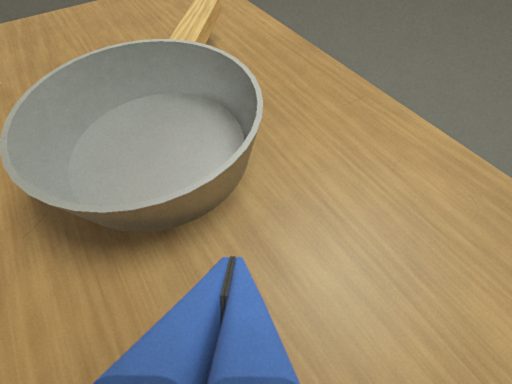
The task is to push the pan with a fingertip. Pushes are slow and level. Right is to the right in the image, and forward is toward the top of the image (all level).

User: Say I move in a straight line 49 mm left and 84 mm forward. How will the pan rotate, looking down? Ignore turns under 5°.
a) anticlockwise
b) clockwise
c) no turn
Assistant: c

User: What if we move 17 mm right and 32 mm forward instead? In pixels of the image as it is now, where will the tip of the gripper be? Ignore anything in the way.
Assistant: (269, 211)

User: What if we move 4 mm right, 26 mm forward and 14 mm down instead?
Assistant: (245, 232)

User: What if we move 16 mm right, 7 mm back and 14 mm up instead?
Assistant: (271, 283)

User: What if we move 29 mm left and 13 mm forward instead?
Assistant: (172, 245)

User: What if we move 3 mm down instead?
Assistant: (233, 276)

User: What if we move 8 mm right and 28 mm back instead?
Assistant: (250, 349)
